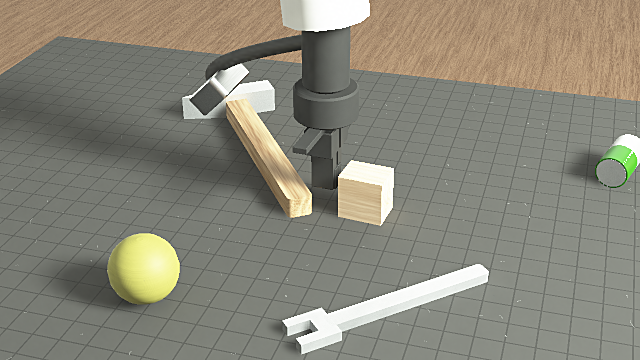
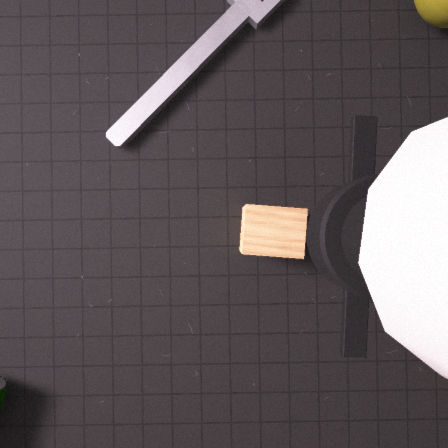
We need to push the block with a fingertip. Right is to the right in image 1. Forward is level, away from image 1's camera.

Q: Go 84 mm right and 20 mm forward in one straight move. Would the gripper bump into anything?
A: Yes
